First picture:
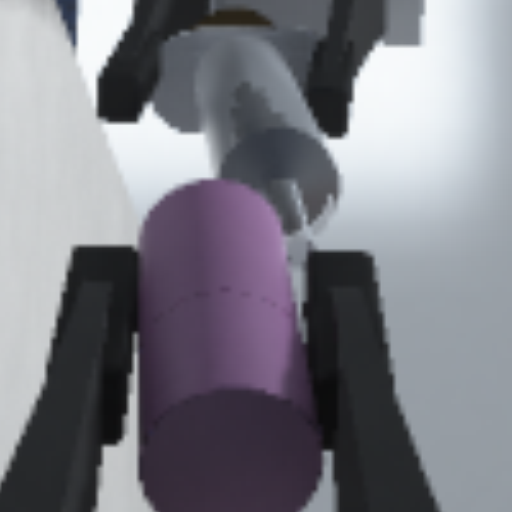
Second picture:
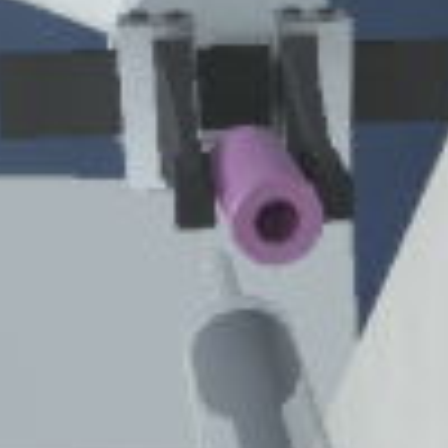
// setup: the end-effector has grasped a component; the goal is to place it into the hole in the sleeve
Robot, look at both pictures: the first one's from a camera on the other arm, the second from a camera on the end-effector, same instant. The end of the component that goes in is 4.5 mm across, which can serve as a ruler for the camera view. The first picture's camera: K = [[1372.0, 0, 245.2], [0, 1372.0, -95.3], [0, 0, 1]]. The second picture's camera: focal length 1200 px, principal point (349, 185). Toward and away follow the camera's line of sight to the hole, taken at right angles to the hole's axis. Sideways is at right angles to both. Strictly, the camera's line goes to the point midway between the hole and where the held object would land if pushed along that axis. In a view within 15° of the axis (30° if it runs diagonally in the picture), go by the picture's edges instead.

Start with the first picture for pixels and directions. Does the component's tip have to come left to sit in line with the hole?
Yes
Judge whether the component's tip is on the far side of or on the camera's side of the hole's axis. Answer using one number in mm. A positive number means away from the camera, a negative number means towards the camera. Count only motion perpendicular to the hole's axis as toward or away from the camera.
+5.6
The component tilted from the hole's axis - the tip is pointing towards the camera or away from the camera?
Towards
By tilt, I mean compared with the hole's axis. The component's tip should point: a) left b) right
a
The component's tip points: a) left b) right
b
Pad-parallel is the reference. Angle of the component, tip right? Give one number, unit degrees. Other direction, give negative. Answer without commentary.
+12
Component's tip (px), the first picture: (300, 253)
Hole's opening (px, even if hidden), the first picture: (210, 241)
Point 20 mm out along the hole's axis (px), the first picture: (202, 151)
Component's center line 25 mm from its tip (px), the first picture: (276, 182)
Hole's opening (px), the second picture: (277, 222)
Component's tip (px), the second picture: (218, 259)
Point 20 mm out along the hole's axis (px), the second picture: (300, 265)
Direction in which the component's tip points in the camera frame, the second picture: [-0.22, -0.46, 0.86]
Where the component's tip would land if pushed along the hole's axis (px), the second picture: (215, 251)
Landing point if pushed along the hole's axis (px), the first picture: (304, 273)
